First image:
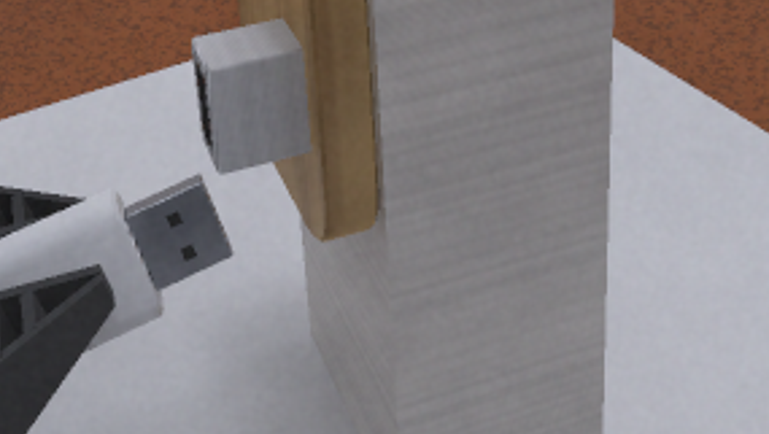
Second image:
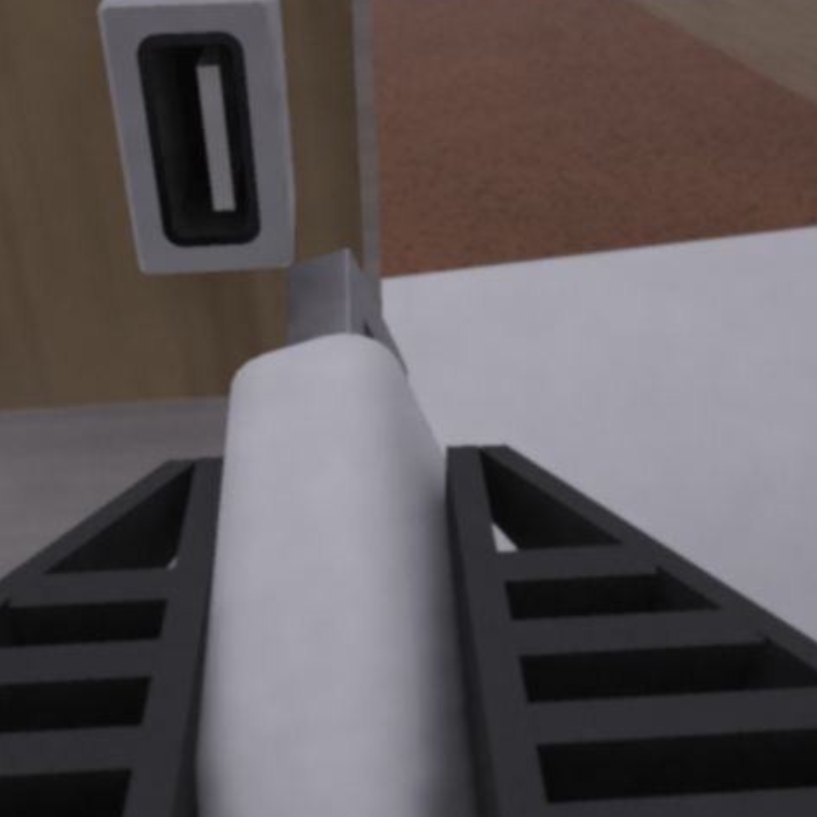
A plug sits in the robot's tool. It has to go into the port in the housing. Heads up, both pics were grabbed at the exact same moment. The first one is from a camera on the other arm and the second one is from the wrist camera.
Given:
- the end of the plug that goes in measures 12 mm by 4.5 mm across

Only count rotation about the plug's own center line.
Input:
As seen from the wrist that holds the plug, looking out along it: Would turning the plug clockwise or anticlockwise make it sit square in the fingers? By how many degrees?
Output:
Clockwise, 19 deg
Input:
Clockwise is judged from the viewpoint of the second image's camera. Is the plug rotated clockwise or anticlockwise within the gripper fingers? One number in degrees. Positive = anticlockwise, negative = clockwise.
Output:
19
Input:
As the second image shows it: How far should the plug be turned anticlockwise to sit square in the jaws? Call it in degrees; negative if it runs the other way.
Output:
-19
